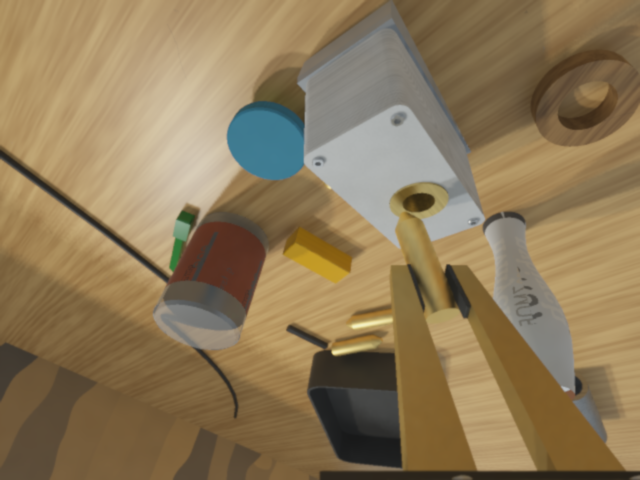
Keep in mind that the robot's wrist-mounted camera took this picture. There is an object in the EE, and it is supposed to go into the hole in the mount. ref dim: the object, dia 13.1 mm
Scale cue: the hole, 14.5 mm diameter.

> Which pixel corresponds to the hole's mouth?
[418, 203]

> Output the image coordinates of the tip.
[404, 213]

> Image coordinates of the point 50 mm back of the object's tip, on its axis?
[442, 314]

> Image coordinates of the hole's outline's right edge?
[435, 200]

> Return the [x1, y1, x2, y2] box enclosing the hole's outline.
[402, 192, 435, 212]

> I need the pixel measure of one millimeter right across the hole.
2.3

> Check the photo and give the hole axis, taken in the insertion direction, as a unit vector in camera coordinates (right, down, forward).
[0.00, -0.84, 0.54]

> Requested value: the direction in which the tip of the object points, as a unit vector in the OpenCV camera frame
[-0.17, -0.81, 0.57]

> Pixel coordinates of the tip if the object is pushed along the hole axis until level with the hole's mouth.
[403, 209]

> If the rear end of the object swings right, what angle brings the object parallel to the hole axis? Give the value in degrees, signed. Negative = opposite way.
-10

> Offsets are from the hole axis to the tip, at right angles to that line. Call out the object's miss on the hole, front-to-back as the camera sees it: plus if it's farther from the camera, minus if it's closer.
+2.6 mm

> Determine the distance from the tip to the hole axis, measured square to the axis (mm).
7.6 mm
